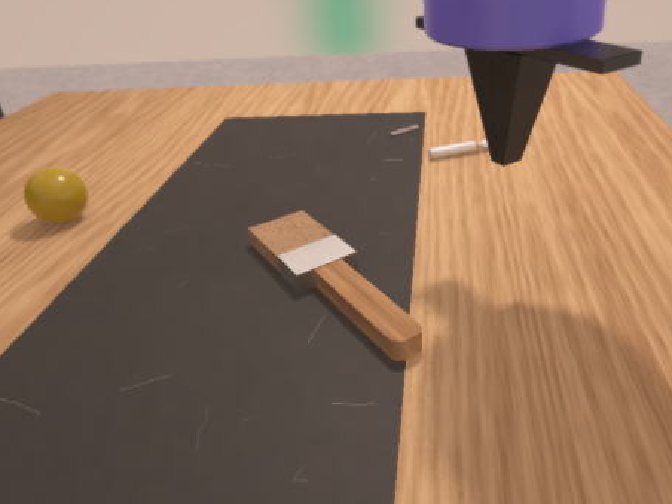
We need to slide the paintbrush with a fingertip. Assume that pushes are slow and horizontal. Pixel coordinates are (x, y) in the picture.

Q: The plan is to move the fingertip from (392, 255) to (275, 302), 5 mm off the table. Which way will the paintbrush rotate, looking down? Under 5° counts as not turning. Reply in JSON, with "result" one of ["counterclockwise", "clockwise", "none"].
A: {"result": "clockwise"}

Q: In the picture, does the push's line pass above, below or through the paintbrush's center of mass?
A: Below it

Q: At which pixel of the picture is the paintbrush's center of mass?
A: (324, 268)

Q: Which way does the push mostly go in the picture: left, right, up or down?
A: left
